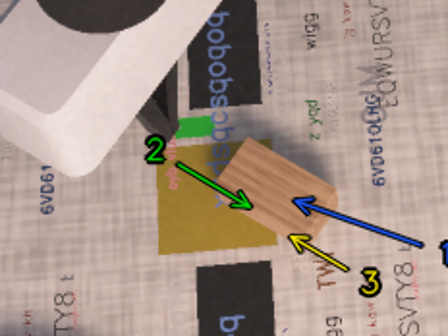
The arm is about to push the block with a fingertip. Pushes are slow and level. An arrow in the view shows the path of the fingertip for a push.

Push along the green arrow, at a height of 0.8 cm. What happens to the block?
It slides, and turns counterclockwise by about 10° (seen from above).
